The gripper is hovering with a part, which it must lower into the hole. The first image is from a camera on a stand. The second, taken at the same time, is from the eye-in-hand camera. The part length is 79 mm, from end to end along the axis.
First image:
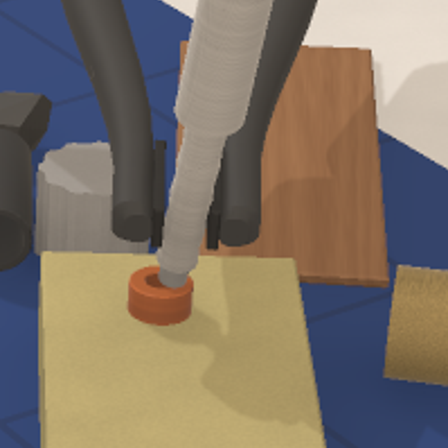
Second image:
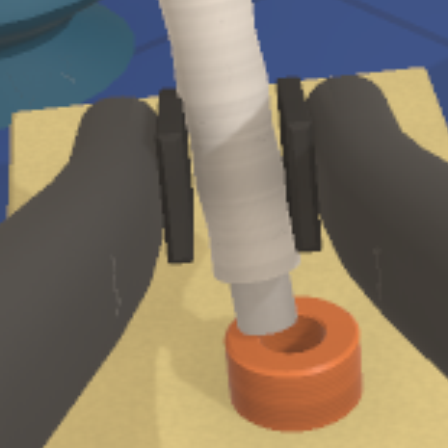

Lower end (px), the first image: (172,278)
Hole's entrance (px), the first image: (161,280)
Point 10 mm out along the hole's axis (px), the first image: (164,233)
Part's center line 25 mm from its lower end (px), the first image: (194,182)
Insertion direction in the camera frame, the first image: [0.06, 0.87, 0.49]
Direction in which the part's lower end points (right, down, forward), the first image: [0.02, 0.70, 0.71]
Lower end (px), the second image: (268,323)
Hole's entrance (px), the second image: (291,332)
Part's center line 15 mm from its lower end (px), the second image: (236,160)
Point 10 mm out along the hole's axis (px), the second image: (284,236)
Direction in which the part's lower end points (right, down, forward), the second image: [0.19, 0.94, 0.28]
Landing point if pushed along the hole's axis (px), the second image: (268,331)
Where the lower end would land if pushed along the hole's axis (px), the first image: (172,281)

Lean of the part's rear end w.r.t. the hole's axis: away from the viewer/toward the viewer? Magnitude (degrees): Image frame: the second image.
Away, 15°

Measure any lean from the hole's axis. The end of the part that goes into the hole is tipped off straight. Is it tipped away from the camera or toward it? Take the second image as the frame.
toward

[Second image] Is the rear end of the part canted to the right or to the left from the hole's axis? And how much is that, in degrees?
Left, 6°

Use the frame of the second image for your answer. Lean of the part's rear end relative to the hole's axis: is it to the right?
No

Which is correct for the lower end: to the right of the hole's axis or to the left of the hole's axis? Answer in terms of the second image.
Left

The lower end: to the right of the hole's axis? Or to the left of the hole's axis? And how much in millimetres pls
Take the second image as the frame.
Left, 2.0 mm
